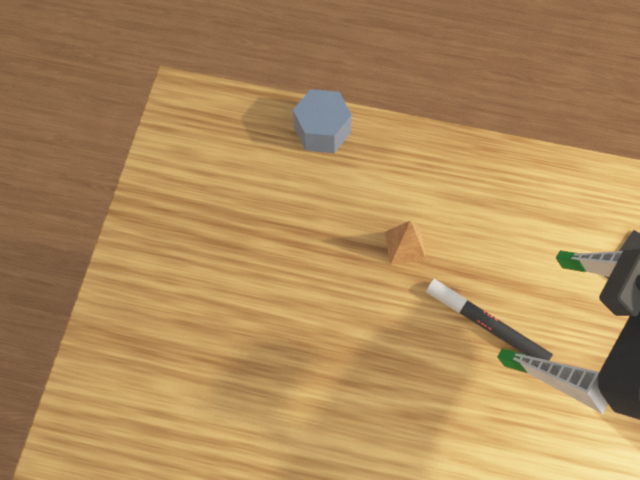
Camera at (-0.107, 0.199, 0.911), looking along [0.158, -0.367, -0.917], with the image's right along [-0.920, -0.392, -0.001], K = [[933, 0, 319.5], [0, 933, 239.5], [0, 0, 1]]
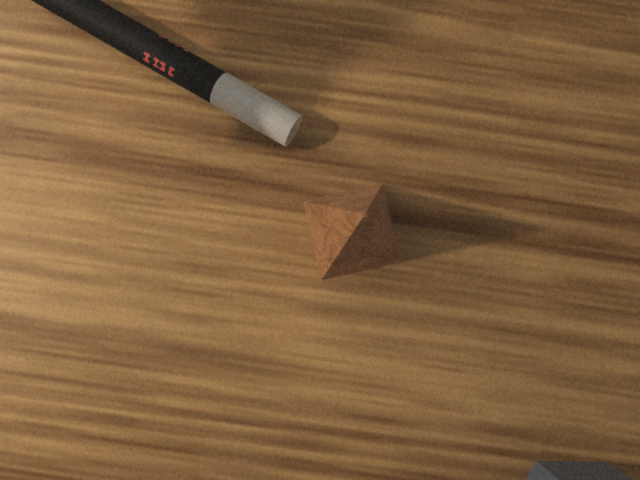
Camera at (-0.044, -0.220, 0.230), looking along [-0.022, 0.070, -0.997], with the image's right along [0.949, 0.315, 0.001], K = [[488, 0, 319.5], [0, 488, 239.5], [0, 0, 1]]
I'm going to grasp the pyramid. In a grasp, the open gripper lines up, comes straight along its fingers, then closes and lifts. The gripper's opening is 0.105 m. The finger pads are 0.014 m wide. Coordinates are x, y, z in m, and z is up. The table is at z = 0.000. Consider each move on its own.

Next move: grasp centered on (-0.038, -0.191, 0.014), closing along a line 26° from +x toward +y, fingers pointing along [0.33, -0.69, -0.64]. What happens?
It's held firmly, and lifts cleanly.

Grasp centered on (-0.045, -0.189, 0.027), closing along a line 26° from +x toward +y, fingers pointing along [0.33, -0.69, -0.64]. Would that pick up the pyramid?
No.

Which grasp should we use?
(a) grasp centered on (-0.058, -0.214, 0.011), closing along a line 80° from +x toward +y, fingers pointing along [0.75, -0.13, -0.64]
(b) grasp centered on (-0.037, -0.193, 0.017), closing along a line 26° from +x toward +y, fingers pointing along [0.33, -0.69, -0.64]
(b)

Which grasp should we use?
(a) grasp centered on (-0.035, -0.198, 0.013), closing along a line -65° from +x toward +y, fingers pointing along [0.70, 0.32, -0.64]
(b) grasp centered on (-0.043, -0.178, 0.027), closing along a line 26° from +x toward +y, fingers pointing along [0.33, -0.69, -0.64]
(a)

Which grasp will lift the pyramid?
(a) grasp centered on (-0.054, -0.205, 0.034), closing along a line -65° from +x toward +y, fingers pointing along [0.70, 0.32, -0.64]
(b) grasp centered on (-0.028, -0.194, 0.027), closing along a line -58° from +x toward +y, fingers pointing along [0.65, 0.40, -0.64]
(b)

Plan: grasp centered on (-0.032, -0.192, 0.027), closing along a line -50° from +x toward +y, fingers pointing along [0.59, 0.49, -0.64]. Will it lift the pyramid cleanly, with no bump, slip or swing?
Yes

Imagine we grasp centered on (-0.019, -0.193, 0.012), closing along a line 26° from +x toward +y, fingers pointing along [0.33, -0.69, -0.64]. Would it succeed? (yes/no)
yes
